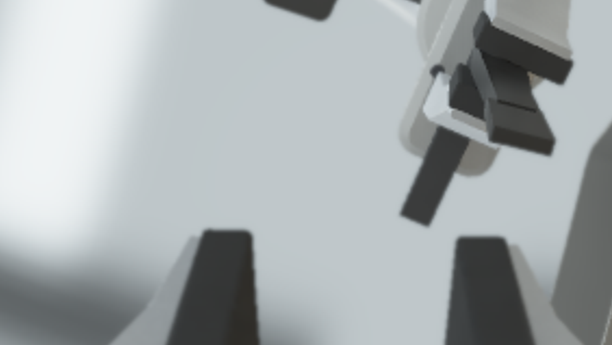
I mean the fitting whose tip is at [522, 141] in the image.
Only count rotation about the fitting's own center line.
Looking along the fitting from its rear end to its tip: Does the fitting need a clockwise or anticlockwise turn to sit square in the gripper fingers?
Anticlockwise
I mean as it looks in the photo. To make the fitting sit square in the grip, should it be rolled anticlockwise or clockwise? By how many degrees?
10° clockwise
